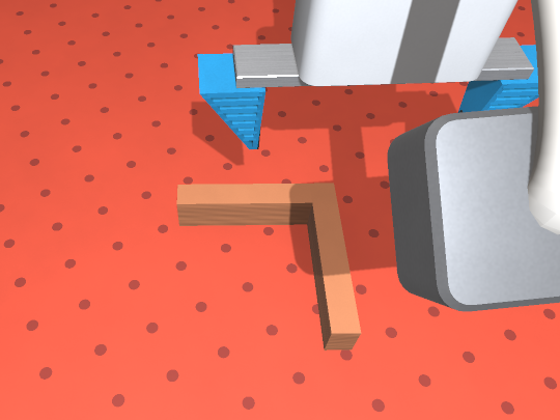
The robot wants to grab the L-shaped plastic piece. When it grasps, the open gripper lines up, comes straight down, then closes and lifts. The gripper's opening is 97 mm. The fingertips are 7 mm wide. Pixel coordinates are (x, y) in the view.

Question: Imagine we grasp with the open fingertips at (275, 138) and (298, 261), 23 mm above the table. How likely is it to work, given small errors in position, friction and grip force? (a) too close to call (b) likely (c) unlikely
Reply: a
